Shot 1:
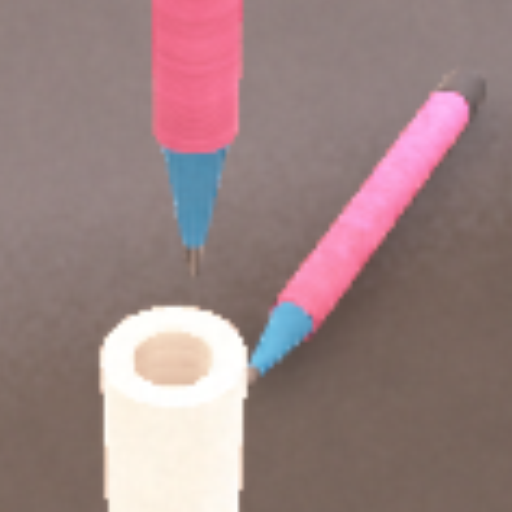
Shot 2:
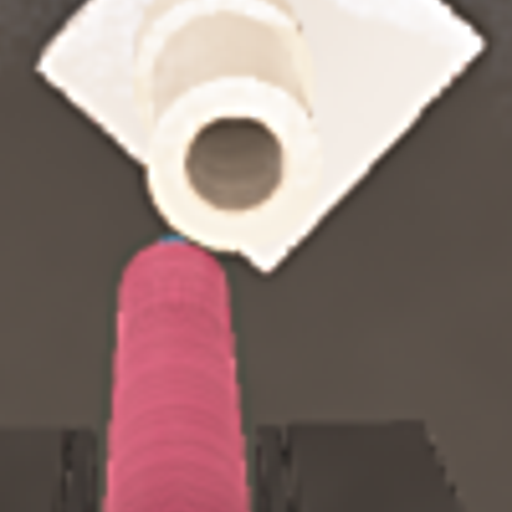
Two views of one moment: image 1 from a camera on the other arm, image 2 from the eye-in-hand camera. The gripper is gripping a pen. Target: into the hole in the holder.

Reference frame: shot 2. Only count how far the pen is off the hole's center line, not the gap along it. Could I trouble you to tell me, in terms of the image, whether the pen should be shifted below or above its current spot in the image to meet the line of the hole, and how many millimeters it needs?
Above, 5 mm
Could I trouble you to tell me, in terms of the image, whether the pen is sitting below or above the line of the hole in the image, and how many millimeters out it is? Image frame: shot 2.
Below, 5 mm
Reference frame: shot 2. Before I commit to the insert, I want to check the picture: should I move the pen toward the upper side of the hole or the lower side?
Move it toward the upper side in the picture.
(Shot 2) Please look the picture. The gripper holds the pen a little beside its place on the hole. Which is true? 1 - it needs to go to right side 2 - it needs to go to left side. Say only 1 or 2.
1
